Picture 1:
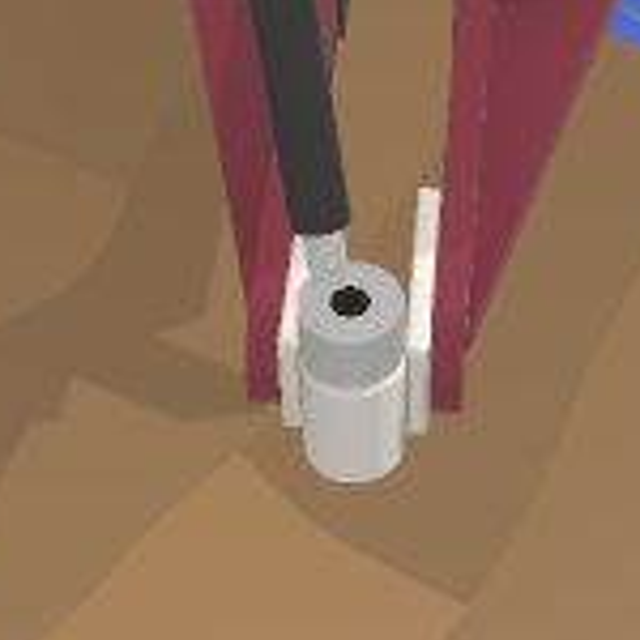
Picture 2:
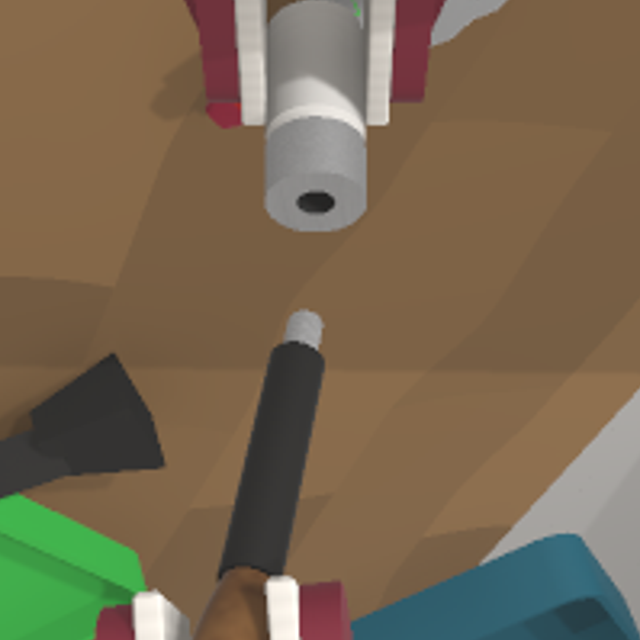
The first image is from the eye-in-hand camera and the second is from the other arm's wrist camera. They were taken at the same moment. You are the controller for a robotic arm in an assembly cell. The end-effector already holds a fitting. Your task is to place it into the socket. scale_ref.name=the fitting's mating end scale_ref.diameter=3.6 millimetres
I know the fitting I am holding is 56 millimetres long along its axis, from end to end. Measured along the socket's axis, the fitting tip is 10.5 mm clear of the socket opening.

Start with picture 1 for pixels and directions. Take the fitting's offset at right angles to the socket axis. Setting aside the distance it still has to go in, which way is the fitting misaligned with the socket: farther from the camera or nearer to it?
Nearer
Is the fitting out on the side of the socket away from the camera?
No
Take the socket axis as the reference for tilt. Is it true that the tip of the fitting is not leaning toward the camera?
No
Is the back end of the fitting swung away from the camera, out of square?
Yes
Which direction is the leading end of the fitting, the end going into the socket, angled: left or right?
right
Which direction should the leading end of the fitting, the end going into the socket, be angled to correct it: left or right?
left
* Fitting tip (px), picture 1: x=329, y=277
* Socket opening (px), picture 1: x=350, y=302
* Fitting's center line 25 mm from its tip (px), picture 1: x=285, y=20
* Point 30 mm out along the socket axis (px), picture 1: x=343, y=66
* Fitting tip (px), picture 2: x=305, y=322
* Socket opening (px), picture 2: x=316, y=202
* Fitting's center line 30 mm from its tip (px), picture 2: x=256, y=548
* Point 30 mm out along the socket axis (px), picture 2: x=317, y=467
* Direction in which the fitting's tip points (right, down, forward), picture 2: [0.14, -0.72, 0.68]
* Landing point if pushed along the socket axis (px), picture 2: x=305, y=238
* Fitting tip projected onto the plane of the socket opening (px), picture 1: x=332, y=351
